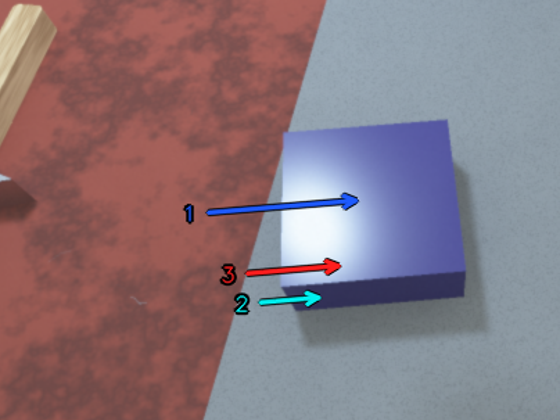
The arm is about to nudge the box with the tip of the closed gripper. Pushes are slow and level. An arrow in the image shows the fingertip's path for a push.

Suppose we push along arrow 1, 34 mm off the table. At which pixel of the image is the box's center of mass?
(372, 213)

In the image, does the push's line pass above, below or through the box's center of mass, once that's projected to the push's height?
Through it

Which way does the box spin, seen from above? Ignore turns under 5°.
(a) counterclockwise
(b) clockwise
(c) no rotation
c
